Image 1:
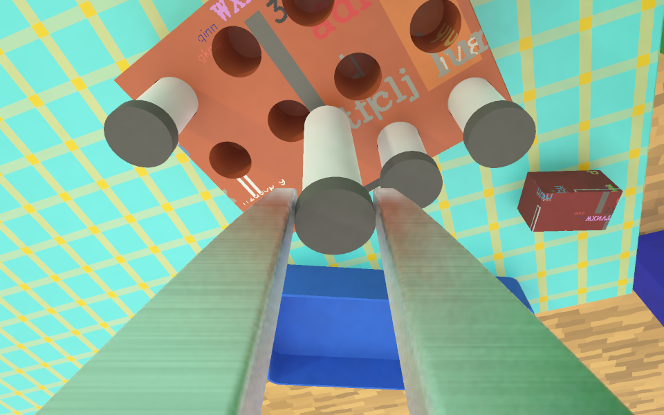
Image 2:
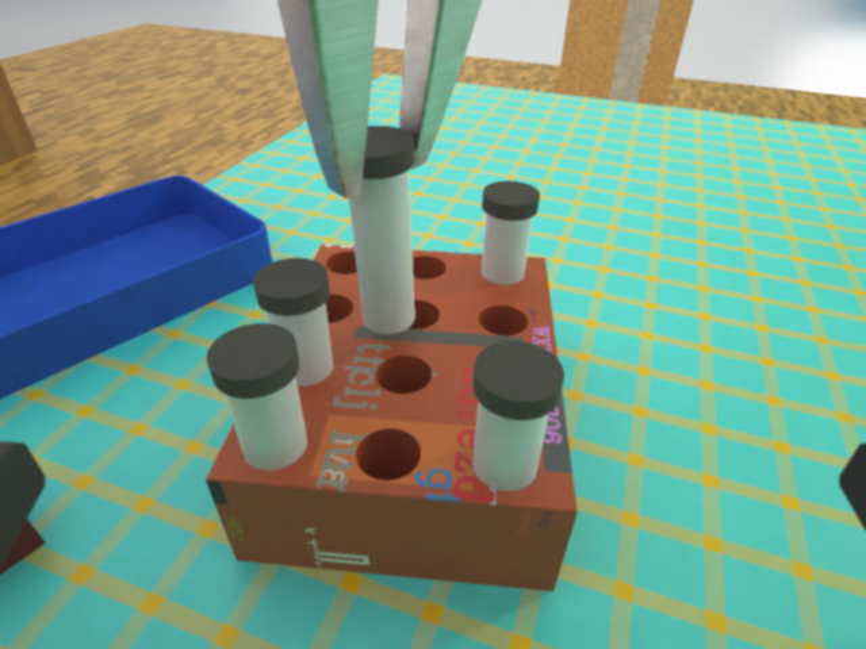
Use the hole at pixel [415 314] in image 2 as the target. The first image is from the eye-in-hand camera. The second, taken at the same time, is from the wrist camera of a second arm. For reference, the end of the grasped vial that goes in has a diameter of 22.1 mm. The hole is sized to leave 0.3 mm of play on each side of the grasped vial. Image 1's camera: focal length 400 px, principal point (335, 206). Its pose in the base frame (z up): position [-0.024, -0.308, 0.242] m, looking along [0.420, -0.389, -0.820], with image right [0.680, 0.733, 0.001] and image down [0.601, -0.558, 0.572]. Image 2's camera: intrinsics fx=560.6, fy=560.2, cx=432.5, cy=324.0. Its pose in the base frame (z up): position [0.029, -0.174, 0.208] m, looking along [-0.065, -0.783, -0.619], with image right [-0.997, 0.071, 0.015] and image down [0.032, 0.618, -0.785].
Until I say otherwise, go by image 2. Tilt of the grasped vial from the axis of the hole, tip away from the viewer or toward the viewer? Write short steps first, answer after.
Tip at (389, 318)
50 mm back along its center line: (380, 215)
If it were straight, that would be at (384, 212)
The difference has a component of 2.7 px toward the viewer
At about 1.25 px/mm, that's 2.7 / 1.25 = 2.2 mm
Its back end leans asin(2.2 / 50) = 3° that way, so its tip points away from the viewer
Answer: away
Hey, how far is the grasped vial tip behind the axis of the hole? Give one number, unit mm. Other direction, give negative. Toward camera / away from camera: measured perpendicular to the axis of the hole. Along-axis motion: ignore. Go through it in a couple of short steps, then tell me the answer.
Image 2: tip at (389, 318), hole at (415, 314)
Image 1: tip at (327, 126), hole at (290, 121)
Let g be the gap along the axis, d the offset away from image 2's camera, and s the offset to the right in image 2
s ≈ -11.7 mm
In image 2 it looks -1.9 mm out along the axis: 0.8 g + 0.6 d + 0.02 s = -1.9
In image 1 it looks 17.8 mm across the axis (right is positive): -0.53 d - 0.85 s = 17.8
Solving: g = 9.0 mm, d = -14.8 mm
Answer: -14.8
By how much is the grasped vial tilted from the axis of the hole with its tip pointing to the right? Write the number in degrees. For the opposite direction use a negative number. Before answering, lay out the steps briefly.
Tip at (389, 318)
50 mm back along its center line: (380, 215)
If it were straight, that would be at (384, 212)
The difference has a component of 3.8 px to the left
At about 2.7 px/mm, that's 3.8 / 2.7 = 1.4 mm
Its back end leans asin(1.4 / 50) = 2° that way, so its tip points to the right
Answer: 2
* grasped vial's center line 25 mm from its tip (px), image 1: (329, 149)
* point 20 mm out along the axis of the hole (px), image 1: (286, 138)
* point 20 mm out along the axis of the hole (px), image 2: (415, 277)
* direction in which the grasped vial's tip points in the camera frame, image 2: [0.01, 0.76, 0.65]
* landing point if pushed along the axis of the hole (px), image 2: (389, 335)
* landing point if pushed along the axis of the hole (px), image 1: (327, 119)
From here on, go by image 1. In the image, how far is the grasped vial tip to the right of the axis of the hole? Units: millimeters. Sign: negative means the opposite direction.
18.4
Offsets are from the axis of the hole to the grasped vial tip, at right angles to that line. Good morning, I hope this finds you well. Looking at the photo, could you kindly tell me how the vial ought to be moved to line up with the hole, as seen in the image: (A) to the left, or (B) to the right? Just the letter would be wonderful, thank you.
A
